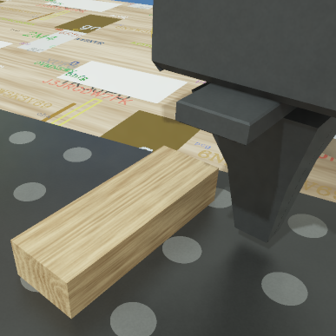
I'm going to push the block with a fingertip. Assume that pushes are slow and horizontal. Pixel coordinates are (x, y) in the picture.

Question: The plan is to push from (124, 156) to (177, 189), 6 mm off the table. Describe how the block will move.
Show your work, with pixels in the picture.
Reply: In the picture, it goes mostly right.
The center of mass is at (125, 217). Projected to the push's height, it's at (125, 222).
The push's line passes above the center of mass.
Pushing right, above the center of mass, turns it clockwise.
Answer: It slides, and turns clockwise by about 25° (seen from above).
